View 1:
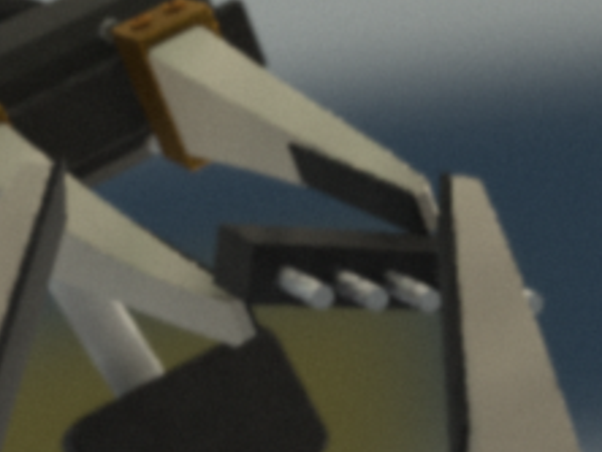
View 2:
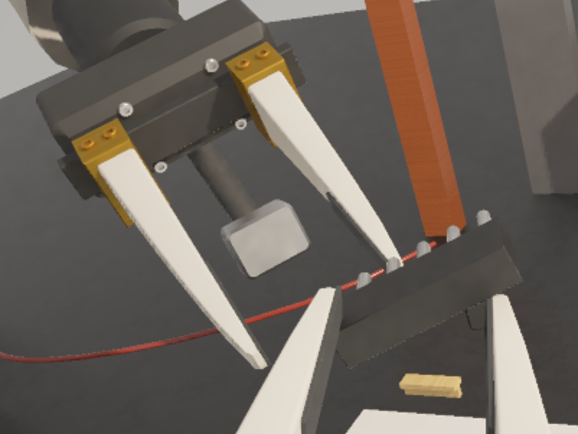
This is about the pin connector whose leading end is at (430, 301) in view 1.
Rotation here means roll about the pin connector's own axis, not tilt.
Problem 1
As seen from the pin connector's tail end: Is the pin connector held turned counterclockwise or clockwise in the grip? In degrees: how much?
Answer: counterclockwise, 31°
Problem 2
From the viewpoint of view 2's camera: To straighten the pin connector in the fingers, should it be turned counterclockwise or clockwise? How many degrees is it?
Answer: clockwise, 31°
